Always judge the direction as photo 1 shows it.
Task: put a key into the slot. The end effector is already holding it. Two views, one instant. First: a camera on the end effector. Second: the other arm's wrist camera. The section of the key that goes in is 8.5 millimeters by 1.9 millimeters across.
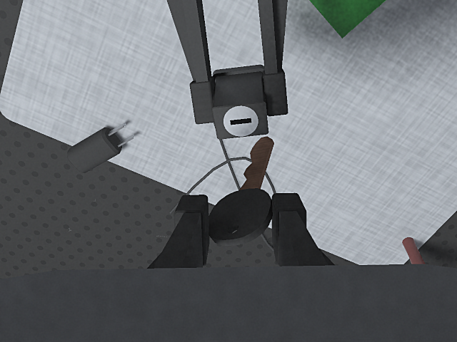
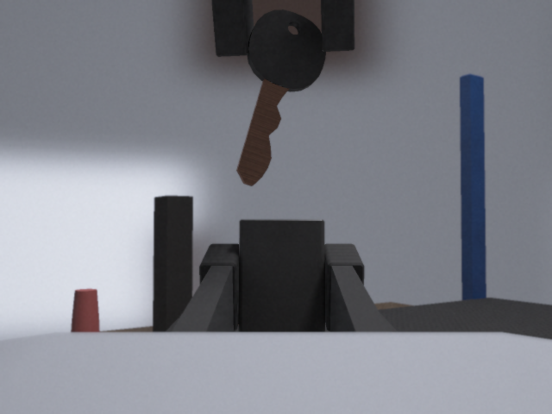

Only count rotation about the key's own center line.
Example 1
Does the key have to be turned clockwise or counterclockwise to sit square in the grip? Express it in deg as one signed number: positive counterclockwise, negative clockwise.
-24
